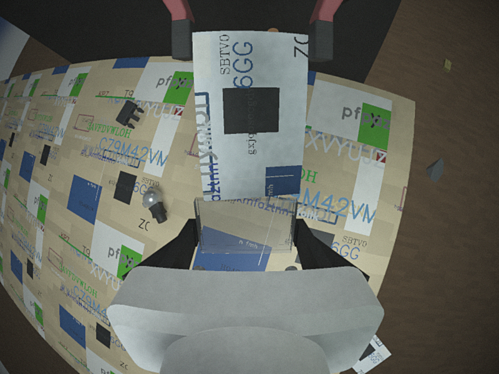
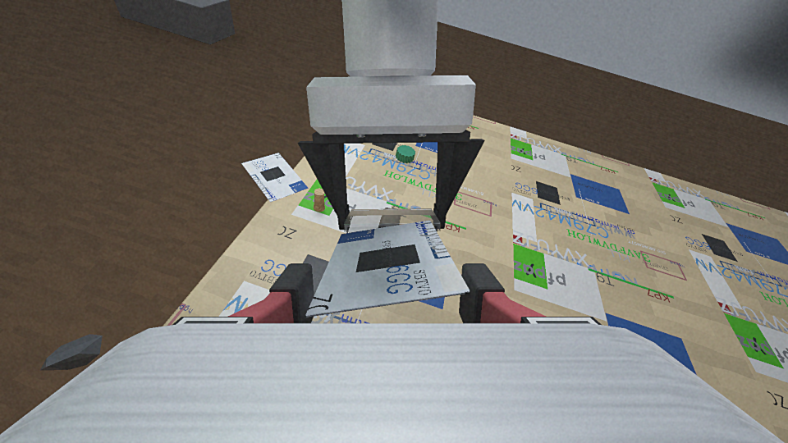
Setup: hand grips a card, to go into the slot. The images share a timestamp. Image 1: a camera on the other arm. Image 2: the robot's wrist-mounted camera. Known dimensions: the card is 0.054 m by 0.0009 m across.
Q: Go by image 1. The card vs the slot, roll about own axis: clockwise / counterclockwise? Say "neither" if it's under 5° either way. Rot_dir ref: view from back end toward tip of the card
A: counterclockwise

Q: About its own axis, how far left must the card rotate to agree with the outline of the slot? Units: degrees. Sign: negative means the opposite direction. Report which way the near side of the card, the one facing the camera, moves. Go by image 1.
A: 8.2

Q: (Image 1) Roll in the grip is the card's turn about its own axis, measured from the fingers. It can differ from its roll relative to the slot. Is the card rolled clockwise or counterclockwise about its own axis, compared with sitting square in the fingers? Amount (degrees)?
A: 9.0° counterclockwise

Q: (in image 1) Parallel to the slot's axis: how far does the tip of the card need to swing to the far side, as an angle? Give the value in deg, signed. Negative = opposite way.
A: 0.0

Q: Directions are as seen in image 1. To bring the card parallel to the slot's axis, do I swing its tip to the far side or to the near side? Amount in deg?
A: 0.0°

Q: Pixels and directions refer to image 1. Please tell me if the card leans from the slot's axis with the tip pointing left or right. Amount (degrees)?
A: 0.6° right
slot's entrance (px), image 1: [245, 199]
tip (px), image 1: [253, 197]
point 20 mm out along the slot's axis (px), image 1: [245, 165]
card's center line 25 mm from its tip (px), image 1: [253, 154]
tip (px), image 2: [385, 227]
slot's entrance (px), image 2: [392, 227]
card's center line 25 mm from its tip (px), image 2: [385, 241]
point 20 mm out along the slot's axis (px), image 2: [392, 238]
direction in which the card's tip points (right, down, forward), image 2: [-0.01, -0.27, 0.96]
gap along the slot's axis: 1 mm
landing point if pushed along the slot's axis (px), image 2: [385, 227]
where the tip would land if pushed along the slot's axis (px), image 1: [253, 199]

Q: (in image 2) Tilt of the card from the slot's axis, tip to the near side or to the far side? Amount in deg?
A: 0.0°

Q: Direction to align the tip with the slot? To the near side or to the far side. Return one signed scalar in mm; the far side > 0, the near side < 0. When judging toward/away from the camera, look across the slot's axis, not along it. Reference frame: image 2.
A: 1
